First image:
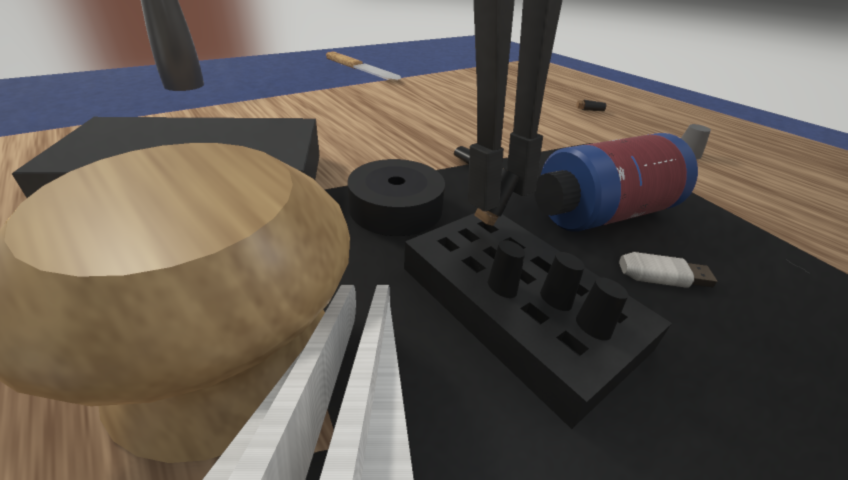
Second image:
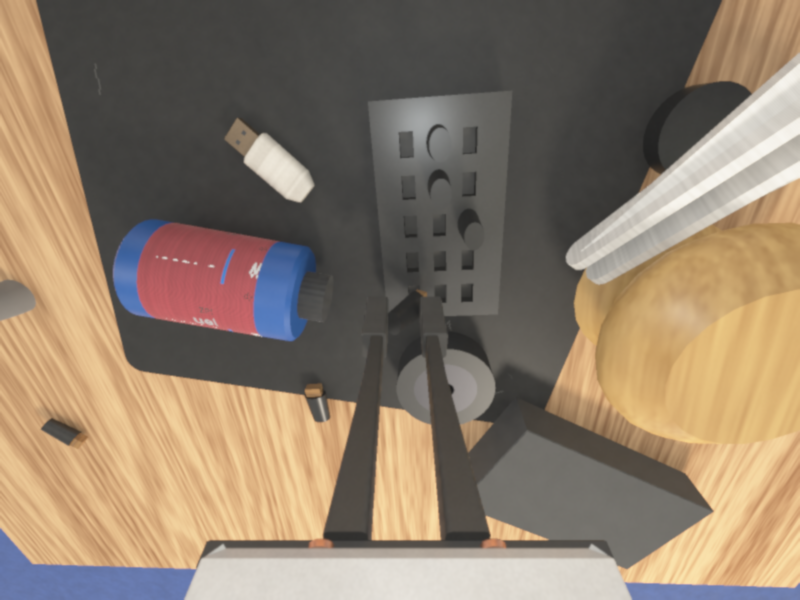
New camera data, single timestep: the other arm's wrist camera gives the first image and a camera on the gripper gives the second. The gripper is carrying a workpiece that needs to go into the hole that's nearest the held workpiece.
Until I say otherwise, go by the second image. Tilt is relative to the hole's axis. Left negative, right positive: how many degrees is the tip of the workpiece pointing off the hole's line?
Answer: 29°

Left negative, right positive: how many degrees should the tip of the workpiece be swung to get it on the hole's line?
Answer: -29°

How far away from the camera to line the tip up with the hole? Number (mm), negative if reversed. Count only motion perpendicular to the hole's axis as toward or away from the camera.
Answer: +0.2

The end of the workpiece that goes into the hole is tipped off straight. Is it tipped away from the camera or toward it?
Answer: toward

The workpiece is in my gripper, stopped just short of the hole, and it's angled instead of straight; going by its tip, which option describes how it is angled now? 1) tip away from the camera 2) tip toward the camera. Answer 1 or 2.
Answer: 2

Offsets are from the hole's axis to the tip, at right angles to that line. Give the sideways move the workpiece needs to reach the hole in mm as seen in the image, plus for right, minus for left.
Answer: -4.2 mm

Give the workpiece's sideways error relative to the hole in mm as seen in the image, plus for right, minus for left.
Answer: +4.2 mm
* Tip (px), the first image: (483, 220)
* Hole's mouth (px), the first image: (487, 226)
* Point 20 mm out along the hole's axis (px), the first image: (494, 193)
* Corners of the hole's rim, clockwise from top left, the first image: (476, 223), (484, 219), (499, 229), (490, 233)
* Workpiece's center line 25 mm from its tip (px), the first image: (508, 175)
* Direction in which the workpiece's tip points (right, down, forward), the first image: [-0.43, 0.86, 0.27]
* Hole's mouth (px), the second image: (414, 294)
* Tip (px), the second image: (422, 299)
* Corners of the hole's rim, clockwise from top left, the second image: (407, 285), (419, 285), (420, 303), (408, 304)
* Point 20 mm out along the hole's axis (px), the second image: (413, 313)
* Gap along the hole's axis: 5.3 mm
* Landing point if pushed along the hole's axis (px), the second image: (422, 294)
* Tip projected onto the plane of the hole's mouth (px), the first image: (482, 229)
